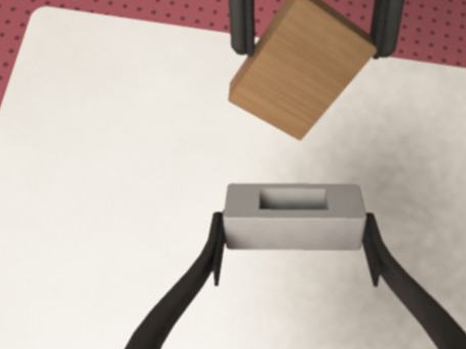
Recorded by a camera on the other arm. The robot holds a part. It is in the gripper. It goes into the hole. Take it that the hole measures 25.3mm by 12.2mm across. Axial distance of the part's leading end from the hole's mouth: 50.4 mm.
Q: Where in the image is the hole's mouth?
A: [293, 198]
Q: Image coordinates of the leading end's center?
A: [264, 113]
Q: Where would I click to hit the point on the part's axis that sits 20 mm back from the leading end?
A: [310, 52]
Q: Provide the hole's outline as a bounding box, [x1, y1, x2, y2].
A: [258, 188, 328, 210]
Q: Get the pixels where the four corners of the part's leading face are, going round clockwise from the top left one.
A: [230, 86], [296, 123], [297, 140], [228, 101]
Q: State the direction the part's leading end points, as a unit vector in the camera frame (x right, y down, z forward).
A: [-0.56, 0.64, 0.52]
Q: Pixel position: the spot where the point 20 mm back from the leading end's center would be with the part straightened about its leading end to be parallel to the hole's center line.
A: [263, 37]
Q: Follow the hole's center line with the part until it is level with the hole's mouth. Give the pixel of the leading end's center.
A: [265, 248]
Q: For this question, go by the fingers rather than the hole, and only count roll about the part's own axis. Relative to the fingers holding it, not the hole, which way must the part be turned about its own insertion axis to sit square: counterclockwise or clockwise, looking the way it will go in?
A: Clockwise
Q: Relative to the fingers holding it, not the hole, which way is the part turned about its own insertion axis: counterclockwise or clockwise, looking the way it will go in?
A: Counterclockwise
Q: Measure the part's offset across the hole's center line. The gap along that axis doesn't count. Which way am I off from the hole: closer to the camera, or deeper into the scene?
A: Closer to the camera.
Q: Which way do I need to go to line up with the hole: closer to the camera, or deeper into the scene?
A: Deeper into the scene.
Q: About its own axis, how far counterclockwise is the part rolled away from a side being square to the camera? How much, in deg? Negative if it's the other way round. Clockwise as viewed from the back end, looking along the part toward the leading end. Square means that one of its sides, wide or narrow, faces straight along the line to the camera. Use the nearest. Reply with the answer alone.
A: 19
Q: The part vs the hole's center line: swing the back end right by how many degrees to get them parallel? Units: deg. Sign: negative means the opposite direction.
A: -34
